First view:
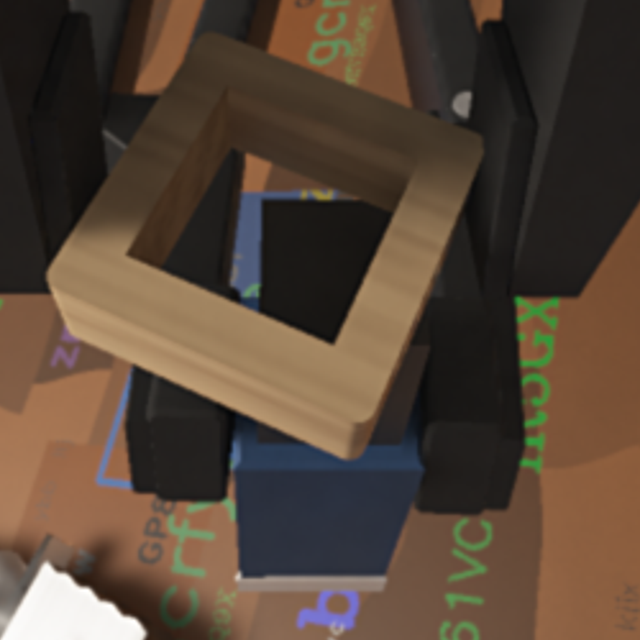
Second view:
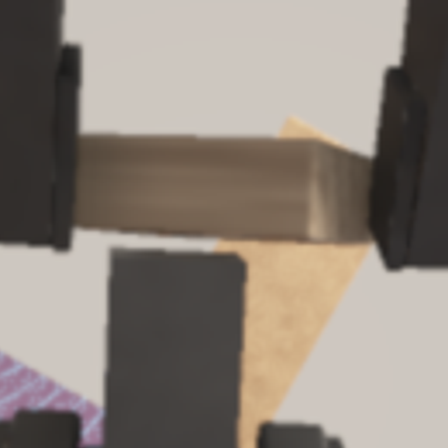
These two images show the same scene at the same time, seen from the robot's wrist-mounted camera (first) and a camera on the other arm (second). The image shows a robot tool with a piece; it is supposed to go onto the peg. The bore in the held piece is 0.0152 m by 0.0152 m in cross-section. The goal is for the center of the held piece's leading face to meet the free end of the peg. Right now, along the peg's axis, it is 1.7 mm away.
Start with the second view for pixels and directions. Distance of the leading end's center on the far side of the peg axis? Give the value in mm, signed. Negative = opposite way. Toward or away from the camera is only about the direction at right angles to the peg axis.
0.7
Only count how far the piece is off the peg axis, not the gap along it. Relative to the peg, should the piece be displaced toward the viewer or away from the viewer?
Toward the viewer
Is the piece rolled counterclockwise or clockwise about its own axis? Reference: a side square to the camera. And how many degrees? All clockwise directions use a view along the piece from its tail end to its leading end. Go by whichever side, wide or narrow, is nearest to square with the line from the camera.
clockwise, 20°
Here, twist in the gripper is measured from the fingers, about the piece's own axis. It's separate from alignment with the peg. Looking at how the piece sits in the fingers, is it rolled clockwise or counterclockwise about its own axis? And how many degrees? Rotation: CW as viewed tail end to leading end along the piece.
clockwise, 24°
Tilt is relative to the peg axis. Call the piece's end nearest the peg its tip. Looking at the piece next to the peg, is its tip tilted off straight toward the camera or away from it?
Its tip is tilted off toward the camera.
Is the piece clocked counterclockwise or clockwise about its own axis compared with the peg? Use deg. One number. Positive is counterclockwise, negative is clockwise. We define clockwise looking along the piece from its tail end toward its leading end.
-24
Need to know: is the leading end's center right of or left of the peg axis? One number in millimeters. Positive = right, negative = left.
5.1
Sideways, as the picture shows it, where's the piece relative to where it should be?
Too far right
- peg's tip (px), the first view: (342, 268)
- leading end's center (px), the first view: (276, 261)
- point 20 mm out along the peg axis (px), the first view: (362, 111)
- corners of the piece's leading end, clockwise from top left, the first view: (209, 92), (470, 196), (357, 466), (62, 332)
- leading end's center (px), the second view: (229, 238)
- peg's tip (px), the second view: (175, 254)
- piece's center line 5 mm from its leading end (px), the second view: (232, 186)
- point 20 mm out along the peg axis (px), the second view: (185, 40)
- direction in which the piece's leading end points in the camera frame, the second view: [-0.05, 1.00, 0.08]
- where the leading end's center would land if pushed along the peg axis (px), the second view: (228, 256)
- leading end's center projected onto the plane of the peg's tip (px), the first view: (276, 271)
